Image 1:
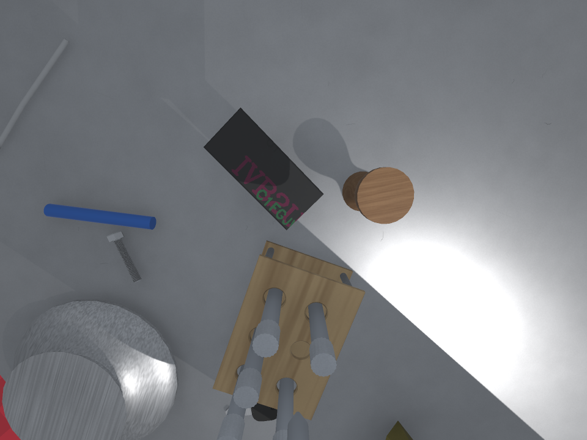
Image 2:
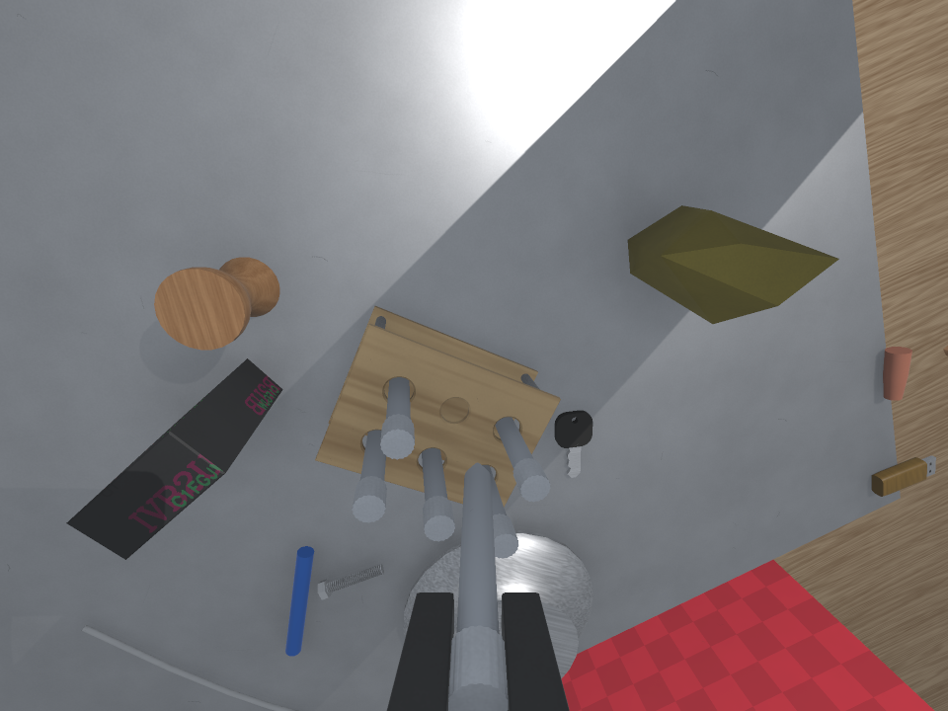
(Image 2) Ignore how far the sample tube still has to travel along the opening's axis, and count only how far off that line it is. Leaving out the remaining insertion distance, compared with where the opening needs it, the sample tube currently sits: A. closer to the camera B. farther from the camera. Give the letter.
B
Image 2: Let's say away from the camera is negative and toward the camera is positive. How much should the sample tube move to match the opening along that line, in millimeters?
+3 mm
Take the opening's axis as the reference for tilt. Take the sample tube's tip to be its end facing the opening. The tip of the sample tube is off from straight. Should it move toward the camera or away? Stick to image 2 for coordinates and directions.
toward
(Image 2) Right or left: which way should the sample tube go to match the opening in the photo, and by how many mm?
Left, 3 mm
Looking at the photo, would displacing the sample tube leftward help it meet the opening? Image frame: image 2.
Yes
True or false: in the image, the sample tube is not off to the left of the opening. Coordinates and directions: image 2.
True
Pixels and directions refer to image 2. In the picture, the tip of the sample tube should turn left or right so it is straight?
left
